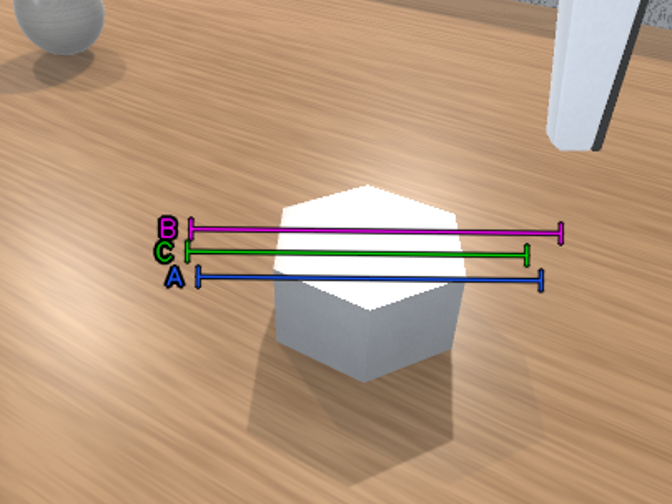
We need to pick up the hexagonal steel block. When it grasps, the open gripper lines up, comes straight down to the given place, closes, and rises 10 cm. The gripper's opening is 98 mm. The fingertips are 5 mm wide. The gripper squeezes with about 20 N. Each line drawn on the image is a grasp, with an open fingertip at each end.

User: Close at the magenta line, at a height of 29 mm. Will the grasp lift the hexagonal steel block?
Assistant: No.
